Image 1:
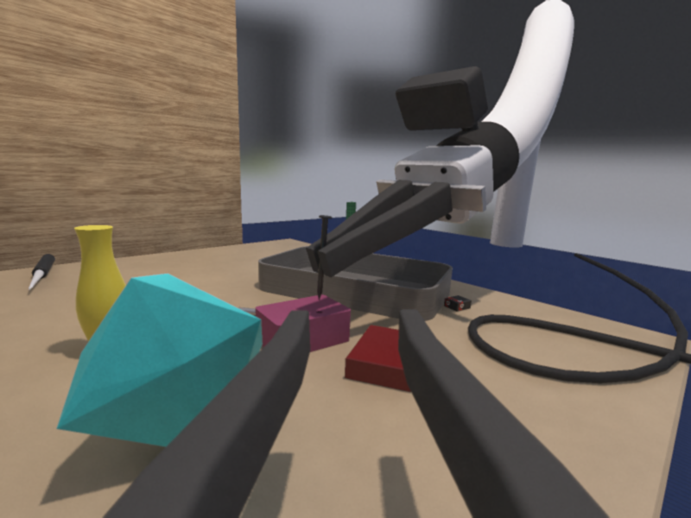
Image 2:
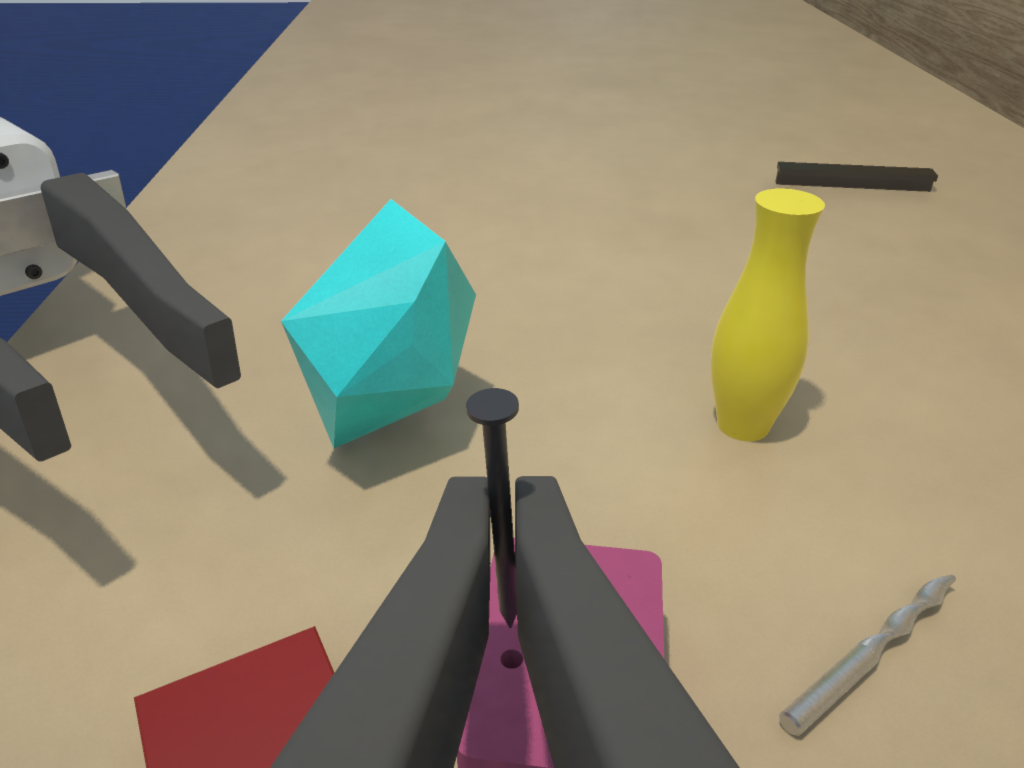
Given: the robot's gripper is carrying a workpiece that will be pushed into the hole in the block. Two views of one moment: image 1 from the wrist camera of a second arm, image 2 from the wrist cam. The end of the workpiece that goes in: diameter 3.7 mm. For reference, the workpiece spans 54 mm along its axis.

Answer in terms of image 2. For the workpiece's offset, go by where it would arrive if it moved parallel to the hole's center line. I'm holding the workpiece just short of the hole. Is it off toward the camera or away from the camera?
It's off away from the camera.
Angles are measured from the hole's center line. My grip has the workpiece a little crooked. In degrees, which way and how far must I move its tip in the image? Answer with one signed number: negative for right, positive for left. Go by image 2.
3.0°
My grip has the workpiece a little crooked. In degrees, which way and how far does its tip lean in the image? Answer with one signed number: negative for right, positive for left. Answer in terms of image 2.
-3.0°
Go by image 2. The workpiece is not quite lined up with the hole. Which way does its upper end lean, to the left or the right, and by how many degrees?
To the left, 3.0°
